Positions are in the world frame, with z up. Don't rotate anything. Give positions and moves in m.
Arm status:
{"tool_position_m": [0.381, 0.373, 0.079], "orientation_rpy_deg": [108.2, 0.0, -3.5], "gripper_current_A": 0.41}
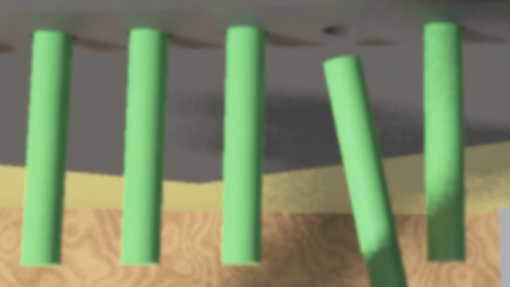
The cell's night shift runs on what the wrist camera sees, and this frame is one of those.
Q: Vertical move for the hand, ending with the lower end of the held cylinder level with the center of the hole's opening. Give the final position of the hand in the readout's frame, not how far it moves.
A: [0.381, 0.373, 0.076]
